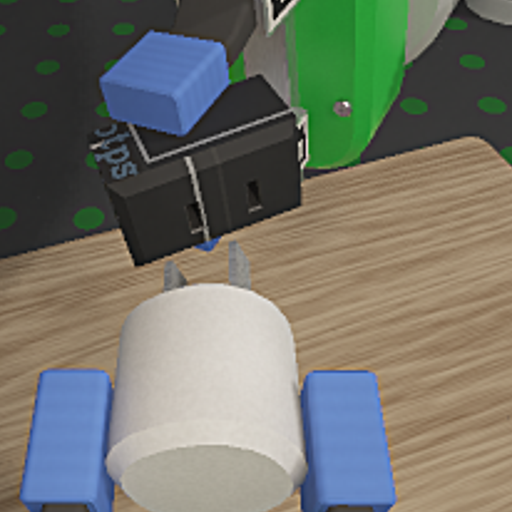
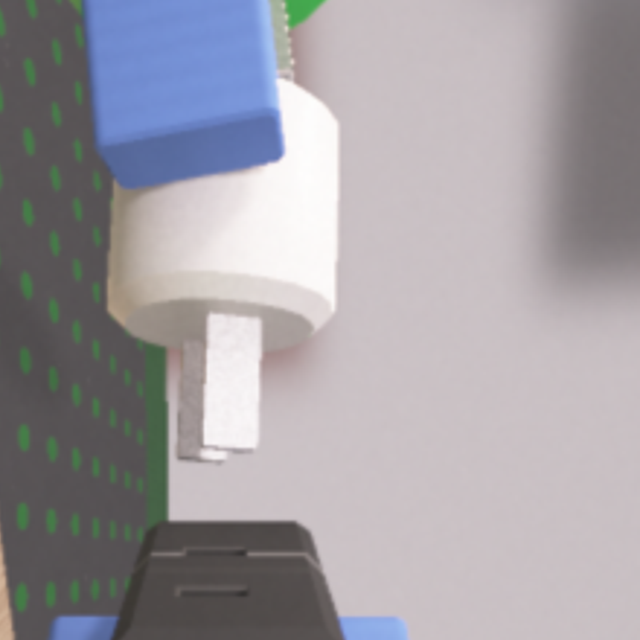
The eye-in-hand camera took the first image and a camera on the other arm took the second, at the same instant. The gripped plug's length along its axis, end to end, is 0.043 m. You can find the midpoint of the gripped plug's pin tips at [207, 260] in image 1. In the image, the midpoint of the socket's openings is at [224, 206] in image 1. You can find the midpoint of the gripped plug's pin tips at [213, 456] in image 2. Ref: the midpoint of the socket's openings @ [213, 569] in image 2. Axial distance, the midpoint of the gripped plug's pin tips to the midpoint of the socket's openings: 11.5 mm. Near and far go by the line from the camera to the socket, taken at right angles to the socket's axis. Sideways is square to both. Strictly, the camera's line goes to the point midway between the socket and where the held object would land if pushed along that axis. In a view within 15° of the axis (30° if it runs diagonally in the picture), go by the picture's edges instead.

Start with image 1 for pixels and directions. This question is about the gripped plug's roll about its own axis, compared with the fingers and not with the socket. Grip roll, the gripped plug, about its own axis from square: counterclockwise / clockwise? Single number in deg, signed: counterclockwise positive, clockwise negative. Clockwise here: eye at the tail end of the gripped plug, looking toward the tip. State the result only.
+25

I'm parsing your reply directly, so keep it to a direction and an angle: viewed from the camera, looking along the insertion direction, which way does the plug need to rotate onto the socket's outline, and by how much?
clockwise 16°

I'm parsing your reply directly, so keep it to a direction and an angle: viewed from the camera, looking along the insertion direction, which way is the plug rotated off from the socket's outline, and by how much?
counterclockwise 16°

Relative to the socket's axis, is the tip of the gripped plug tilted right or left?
Right

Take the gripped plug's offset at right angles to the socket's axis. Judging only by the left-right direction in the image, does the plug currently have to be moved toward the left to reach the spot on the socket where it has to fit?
No

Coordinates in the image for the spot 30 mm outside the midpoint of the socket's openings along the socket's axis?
[289, 318]

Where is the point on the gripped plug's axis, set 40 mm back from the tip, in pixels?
[206, 466]

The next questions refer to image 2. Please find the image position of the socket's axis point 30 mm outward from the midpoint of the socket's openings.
[212, 304]

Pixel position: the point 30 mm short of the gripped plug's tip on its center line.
[223, 221]

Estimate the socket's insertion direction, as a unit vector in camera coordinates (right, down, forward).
[0.00, 0.97, 0.24]

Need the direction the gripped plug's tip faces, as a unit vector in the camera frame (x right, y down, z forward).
[-0.04, 0.99, -0.11]

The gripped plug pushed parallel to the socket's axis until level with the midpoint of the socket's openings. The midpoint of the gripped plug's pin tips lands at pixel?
[214, 545]

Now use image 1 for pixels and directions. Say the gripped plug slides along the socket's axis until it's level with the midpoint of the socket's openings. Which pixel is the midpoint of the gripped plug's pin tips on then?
[187, 221]

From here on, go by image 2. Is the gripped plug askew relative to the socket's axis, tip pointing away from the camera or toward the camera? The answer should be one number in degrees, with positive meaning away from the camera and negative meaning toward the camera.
-20

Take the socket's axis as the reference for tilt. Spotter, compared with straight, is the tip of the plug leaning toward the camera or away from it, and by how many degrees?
Toward the camera, 20°

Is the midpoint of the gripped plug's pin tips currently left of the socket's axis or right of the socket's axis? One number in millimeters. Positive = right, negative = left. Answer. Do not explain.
0
